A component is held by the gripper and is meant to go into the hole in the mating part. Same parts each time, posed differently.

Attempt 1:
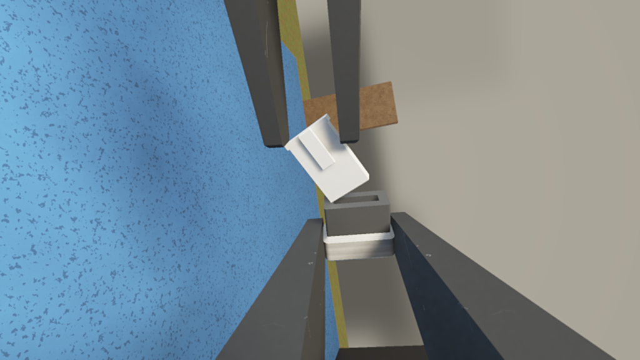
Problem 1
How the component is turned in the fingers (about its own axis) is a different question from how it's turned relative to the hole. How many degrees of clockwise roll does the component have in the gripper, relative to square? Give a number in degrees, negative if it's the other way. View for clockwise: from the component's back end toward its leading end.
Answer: 1
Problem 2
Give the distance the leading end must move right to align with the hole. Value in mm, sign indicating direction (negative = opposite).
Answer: 1.8
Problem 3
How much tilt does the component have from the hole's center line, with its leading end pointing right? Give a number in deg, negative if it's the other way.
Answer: 32
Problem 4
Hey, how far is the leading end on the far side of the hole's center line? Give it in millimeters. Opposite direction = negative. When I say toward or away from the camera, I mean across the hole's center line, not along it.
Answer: -0.2
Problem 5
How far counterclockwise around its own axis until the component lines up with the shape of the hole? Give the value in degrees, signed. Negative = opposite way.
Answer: 7
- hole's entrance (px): [355, 199]

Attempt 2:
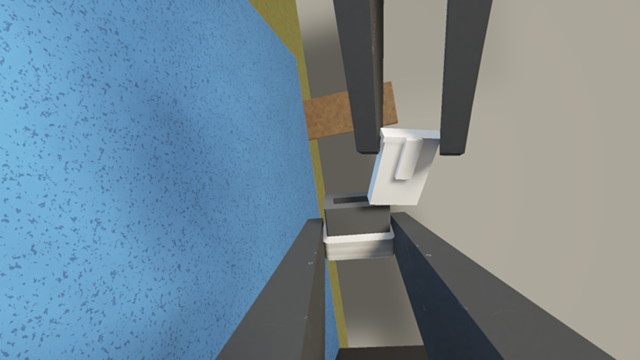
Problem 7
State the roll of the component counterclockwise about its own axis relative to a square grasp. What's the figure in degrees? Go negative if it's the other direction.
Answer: 21
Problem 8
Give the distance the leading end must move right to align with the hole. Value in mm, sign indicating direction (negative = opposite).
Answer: -13.1
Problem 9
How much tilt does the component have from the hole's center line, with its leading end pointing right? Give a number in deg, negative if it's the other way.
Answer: -12
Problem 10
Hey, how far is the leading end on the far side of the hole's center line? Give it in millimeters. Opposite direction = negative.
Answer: -5.6
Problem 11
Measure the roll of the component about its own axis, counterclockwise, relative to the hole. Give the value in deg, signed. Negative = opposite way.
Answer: 5
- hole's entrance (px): [355, 199]

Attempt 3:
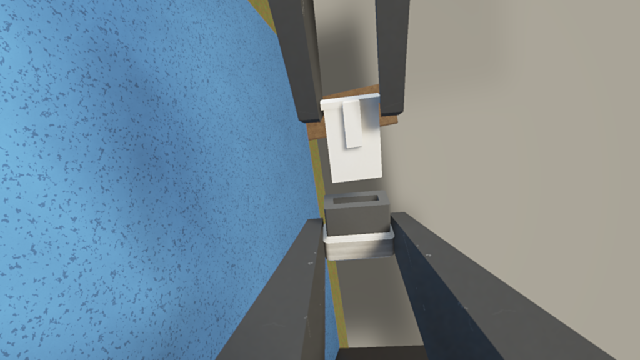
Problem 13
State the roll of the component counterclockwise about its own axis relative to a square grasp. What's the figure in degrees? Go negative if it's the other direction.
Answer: 9
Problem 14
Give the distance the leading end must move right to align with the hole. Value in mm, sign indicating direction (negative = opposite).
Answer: -0.8
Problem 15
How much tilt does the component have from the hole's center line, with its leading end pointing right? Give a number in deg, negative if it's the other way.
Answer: 2
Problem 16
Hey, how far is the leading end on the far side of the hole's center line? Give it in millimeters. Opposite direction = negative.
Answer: -5.9
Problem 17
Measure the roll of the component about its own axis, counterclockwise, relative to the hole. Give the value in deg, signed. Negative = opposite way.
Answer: 1
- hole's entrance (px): [355, 199]

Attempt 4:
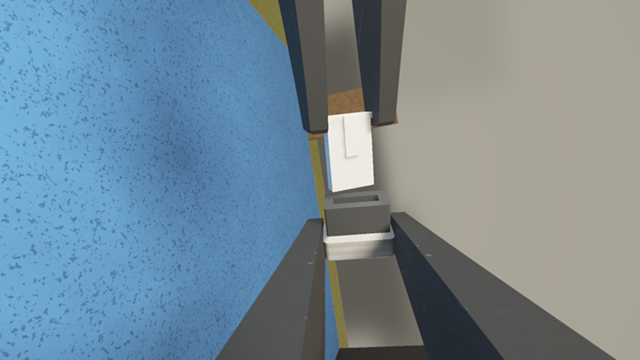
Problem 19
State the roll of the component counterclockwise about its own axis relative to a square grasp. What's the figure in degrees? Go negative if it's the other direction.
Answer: 4
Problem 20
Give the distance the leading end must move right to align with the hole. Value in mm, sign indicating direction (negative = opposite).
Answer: 1.4
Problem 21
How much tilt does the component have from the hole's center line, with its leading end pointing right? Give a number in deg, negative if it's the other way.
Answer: 0
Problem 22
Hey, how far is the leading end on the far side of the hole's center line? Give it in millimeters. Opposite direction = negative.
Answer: 3.2
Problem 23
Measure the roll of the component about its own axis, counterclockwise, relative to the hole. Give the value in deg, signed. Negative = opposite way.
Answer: 21
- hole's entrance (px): [355, 199]

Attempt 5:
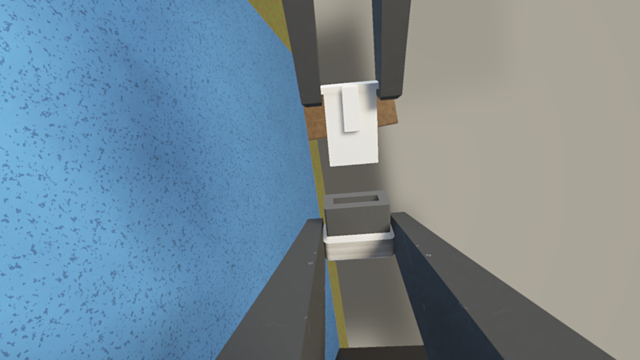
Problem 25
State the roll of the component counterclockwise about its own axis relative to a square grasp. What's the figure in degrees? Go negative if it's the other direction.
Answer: 0
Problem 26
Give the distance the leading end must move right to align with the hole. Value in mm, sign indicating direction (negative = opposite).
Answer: 0.0
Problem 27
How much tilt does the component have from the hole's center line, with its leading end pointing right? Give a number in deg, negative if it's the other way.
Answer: 0
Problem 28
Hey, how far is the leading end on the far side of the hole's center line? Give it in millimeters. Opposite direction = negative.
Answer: 0.0
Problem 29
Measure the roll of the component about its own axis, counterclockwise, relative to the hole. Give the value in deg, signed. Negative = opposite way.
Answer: 0
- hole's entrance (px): [355, 199]

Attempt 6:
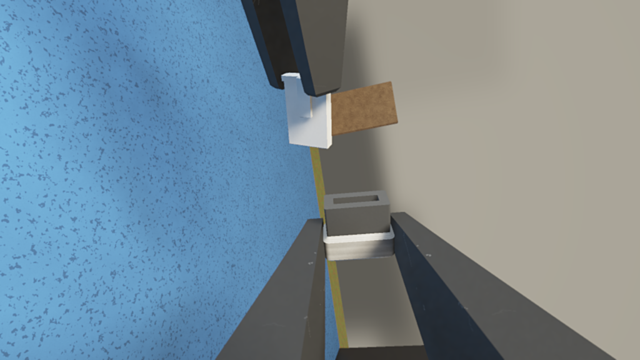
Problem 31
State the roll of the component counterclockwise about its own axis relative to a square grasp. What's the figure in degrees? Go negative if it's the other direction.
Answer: 28
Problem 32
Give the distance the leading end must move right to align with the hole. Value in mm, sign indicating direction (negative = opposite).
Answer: 16.0
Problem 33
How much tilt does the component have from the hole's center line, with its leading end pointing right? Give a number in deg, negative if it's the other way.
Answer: -4
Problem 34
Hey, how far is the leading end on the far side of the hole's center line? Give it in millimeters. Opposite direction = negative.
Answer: 18.2
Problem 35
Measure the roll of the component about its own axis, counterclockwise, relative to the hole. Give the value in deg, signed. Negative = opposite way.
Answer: -22
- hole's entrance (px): [355, 199]

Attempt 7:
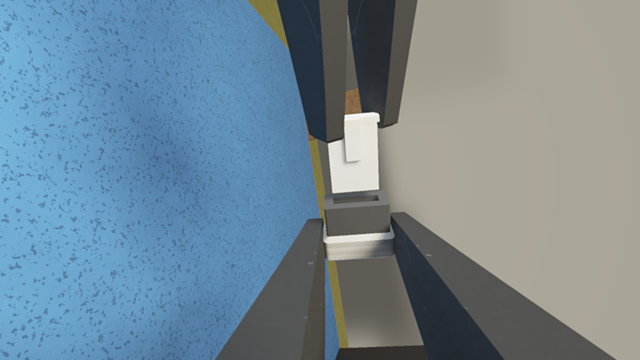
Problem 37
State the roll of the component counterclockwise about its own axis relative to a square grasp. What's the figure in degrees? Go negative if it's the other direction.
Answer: -32
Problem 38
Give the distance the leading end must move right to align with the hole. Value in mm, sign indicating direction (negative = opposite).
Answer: 0.0
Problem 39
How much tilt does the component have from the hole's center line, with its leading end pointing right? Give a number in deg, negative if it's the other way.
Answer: 0
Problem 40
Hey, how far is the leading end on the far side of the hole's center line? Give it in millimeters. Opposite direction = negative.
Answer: 0.0
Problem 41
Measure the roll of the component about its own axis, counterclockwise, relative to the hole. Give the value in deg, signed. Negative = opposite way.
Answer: 0
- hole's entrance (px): [355, 199]

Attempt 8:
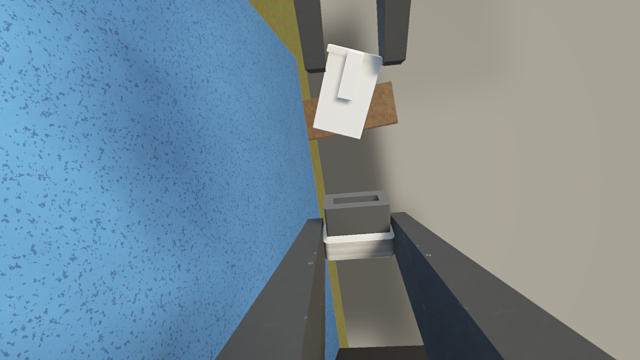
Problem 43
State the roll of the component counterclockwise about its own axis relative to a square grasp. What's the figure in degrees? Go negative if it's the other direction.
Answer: -6
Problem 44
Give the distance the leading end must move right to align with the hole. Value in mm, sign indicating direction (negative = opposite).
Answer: 5.3
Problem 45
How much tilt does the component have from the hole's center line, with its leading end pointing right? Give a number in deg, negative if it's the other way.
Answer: -18
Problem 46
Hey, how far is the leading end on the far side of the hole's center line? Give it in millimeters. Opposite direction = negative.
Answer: 3.3
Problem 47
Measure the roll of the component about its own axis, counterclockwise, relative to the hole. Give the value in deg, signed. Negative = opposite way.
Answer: -6
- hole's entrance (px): [355, 199]
